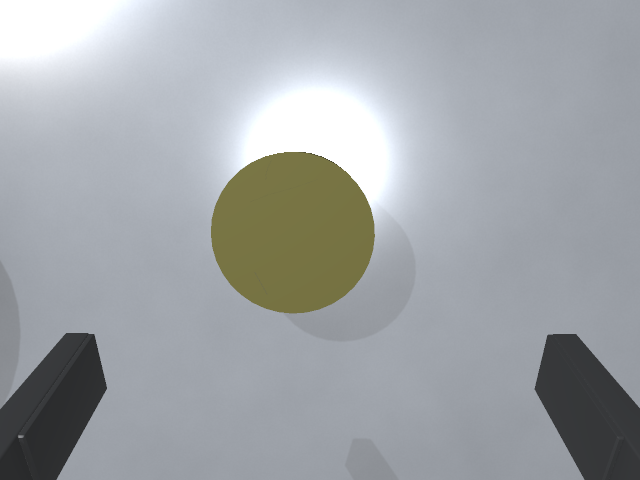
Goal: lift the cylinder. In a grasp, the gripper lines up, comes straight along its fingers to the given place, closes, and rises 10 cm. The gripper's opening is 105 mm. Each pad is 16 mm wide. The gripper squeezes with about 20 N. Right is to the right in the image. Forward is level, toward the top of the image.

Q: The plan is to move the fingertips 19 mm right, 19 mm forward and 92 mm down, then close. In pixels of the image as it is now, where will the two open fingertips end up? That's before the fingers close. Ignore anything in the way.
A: [239, 224] and [493, 225]

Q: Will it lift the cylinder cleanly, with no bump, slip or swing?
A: No.

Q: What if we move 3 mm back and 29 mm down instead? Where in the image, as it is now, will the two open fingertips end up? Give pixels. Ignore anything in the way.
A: [143, 328] and [497, 329]

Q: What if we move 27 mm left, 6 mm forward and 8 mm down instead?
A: [7, 326] and [420, 327]

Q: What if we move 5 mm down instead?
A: [110, 352] and [530, 353]
